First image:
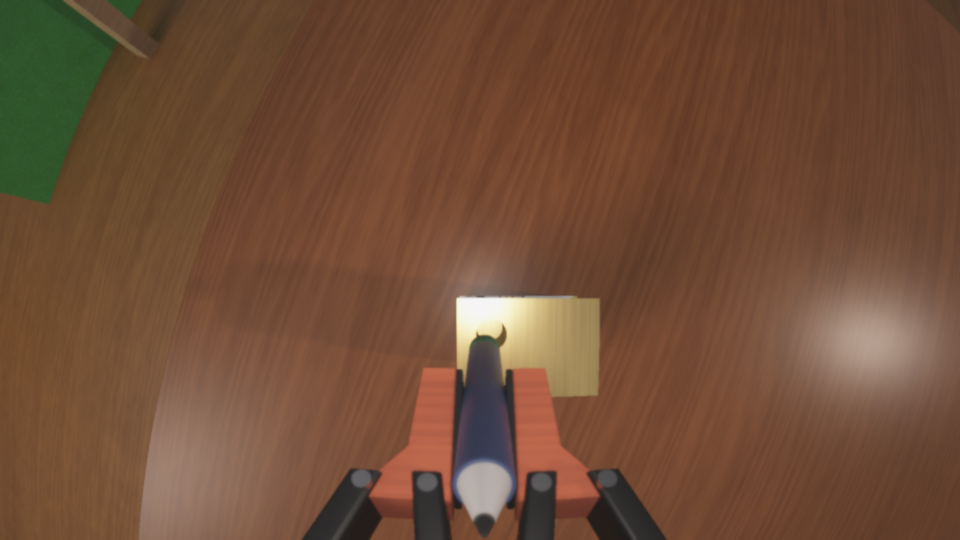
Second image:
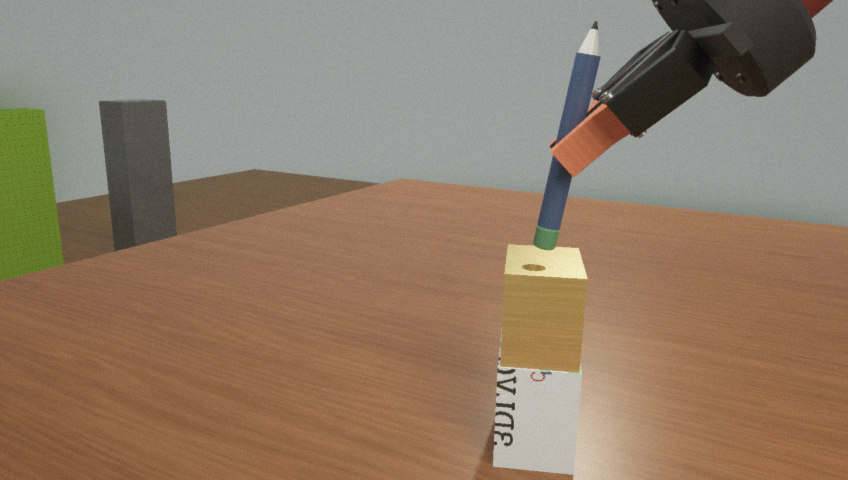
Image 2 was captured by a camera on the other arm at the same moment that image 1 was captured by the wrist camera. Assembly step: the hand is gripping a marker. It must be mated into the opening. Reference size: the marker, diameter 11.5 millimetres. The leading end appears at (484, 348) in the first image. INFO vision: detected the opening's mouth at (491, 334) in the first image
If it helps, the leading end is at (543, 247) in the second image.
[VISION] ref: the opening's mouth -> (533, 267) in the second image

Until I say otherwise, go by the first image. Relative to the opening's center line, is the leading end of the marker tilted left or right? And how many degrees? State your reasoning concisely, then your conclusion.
Leading end at (484, 348)
50 mm back along its center line: (484, 396)
If it were straight, that would be at (486, 369)
The difference has a component of 1.6 px left
At about 3.71 px/mm, that's 1.6 / 3.71 = 0.4 mm
Its rear end leans asin(0.4 / 50) = 0° that way
Final answer: 0°

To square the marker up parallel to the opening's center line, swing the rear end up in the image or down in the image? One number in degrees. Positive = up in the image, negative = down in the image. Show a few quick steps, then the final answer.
Leading end at (484, 348)
50 mm back along its center line: (484, 396)
If it were straight, that would be at (486, 369)
The difference has a component of 28.1 px down in the image
At about 3.61 px/mm, that's 28.1 / 3.61 = 7.8 mm
Its rear end leans asin(7.8 / 50) = 9° that way, so its leading end points up in the image
Final answer: 9

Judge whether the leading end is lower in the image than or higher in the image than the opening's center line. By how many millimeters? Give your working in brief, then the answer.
Leading end at (484, 348), opening at (491, 334)
Gap along the axis ≈ 11.9 mm
Pushed straight in, it lands at (484, 345)
Its miss has a component of 10.6 px down in the image
Scale that way ≈ 2.47 px/mm
Offset = 10.6 / 2.47 = 4.3 mm
Final answer: lower, 4.3 mm

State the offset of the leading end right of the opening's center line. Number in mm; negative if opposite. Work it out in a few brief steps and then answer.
Leading end at (484, 348), opening at (491, 334)
Gap along the axis ≈ 11.9 mm
Pushed straight in, it lands at (484, 345)
Its miss has a component of 7.4 px left
Scale that way ≈ 2.49 px/mm
Offset = 7.4 / 2.49 = 3.0 mm
Final answer: -3.0

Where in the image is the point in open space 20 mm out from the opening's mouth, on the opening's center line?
(492, 339)

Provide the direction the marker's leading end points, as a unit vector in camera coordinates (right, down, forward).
[0.00, -0.10, 1.00]

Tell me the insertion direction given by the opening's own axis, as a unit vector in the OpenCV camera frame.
[-0.01, 0.06, 1.00]

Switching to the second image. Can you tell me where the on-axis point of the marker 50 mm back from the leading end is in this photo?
(566, 150)

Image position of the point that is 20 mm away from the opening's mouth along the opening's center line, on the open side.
(535, 229)

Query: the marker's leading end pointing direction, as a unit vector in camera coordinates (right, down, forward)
[-0.17, 0.95, 0.28]

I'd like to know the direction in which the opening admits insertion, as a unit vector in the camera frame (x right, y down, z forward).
[-0.02, 0.97, 0.25]

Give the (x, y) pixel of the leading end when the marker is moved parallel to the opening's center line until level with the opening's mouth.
(542, 269)

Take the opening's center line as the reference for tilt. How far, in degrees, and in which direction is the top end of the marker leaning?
9° to the right

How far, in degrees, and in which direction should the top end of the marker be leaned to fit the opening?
9° to the left
